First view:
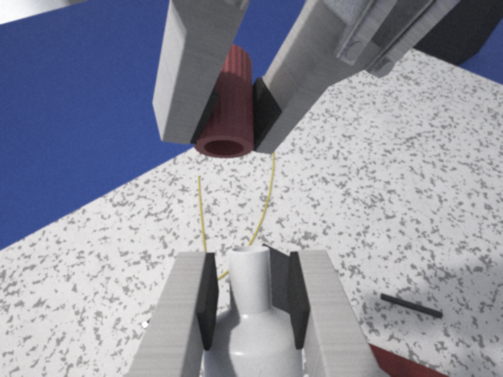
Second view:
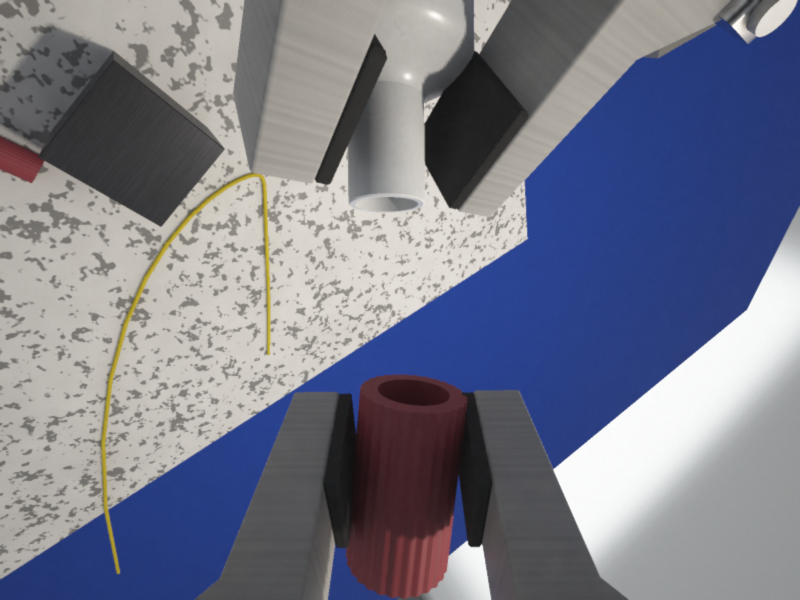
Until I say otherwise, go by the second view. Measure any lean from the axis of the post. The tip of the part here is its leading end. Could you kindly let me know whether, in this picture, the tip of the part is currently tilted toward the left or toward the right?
The tip is tilted toward the right.

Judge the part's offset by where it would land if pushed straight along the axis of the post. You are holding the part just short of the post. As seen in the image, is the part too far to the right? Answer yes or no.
Yes

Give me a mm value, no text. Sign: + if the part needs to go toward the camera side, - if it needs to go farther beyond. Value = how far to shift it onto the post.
5.4

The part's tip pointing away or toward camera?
toward
